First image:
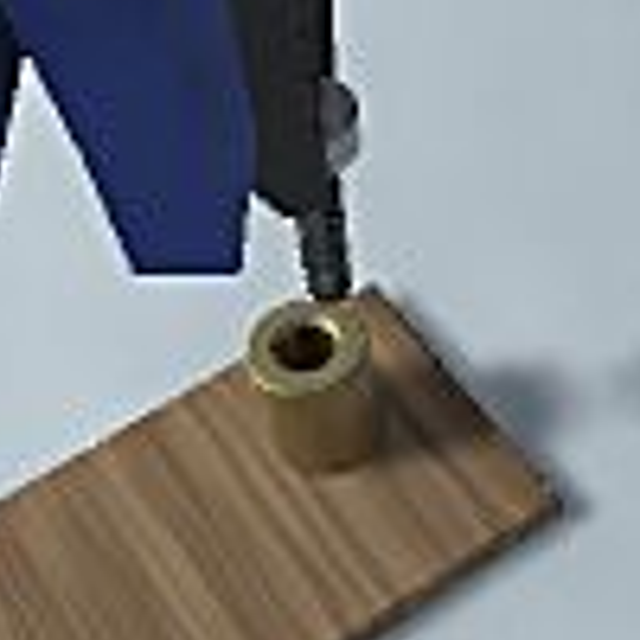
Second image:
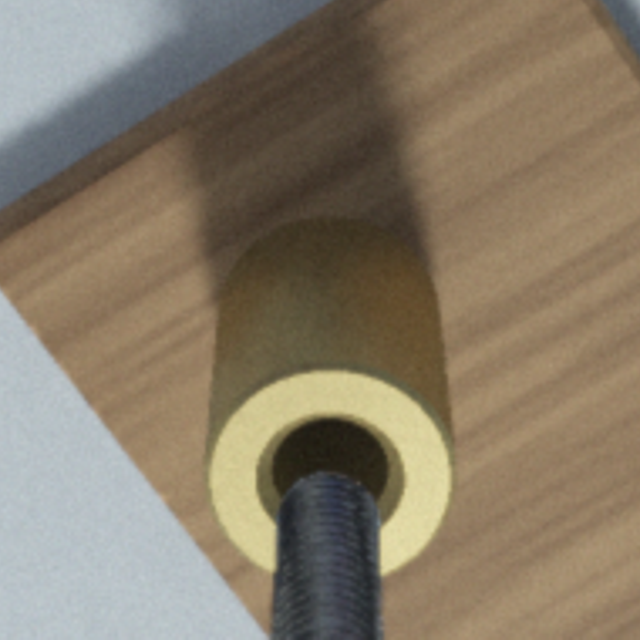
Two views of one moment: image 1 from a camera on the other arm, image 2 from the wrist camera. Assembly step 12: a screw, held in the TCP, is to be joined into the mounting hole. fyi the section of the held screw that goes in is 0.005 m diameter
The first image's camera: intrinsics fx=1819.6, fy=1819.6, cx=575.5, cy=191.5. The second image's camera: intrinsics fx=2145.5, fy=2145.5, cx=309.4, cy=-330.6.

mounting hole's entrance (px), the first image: [306, 343]
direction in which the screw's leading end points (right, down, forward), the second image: [0.02, -0.14, 0.99]
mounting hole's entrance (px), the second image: [330, 479]
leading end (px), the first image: [328, 288]

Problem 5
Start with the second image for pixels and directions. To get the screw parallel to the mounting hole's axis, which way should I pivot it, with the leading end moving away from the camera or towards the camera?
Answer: towards

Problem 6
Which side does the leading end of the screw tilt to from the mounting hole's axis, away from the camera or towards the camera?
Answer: away
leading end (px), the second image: [328, 519]
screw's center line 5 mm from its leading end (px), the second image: [327, 578]
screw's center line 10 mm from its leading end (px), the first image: [320, 224]
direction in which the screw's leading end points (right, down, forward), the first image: [-0.02, 0.67, 0.74]

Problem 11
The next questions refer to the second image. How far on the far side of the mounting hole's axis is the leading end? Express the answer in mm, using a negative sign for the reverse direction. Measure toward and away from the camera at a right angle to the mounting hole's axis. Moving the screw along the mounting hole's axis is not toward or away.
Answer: -3.8

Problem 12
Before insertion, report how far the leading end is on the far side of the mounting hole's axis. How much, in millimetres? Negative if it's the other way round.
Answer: -3.8
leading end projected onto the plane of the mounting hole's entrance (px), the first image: [341, 340]
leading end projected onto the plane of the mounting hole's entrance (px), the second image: [327, 413]
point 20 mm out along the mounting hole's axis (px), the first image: [272, 222]

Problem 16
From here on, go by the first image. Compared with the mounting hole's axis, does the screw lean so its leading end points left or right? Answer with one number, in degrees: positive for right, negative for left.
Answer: -4.4
